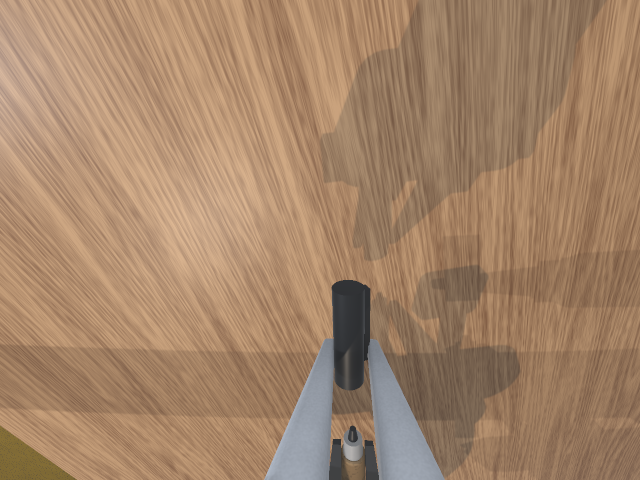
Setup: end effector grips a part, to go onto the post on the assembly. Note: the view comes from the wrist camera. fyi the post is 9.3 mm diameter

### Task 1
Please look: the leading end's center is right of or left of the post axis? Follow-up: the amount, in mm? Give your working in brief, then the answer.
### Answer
Leading end at x=349, y=379, post at x=352, y=428
Gap along the axis ≈ 27.8 mm
Pushed straight on, it lands at x=349, y=428
Its miss has a component of 3.1 px left
Scale that way ≈ 2.25 px/mm
Offset = 3.1 / 2.25 = 1.4 mm
Answer: 1.4 mm left

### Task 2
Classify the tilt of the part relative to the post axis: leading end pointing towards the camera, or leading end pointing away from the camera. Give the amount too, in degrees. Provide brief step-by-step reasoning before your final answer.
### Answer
If it were straight, the part would be seen about 46° from end-on
It's seen about 46° from end-on
Its tail end leans 46 - 46 = 0°
Answer: 0 degrees

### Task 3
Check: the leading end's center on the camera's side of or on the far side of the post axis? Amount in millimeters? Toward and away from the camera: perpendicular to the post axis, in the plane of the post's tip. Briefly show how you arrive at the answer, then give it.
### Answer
Leading end at x=349, y=379, post at x=352, y=428
Gap along the axis ≈ 27.8 mm
Pushed straight on, it lands at x=349, y=428
Its miss has a component of 0.0 px away from the camera
Scale that way ≈ 2.08 px/mm
Offset = 0.0 / 2.08 = 0.0 mm
Answer: 0.0 mm
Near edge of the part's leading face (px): x=349, y=391
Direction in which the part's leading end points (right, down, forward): [0.05, 0.94, 0.33]
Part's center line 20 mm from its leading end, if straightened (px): x=348, y=339
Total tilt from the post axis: 0 degrees
